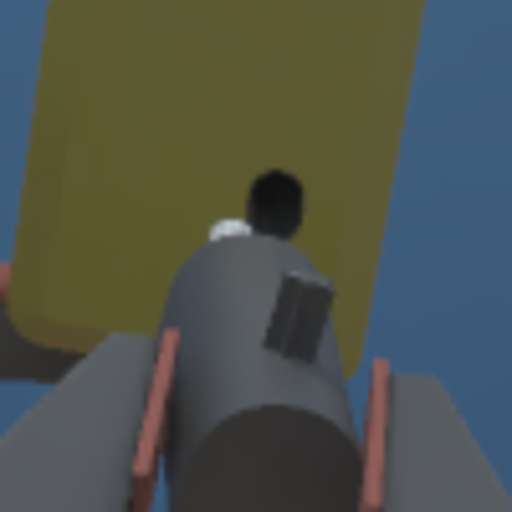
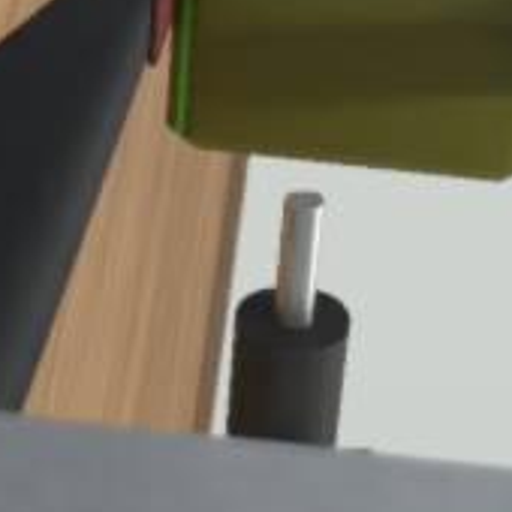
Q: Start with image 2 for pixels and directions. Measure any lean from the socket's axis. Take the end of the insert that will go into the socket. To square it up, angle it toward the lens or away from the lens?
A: Away from the lens

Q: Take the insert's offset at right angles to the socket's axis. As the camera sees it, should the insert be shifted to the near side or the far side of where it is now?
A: the far side

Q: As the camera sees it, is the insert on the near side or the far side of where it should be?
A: the near side

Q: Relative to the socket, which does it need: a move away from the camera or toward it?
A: away
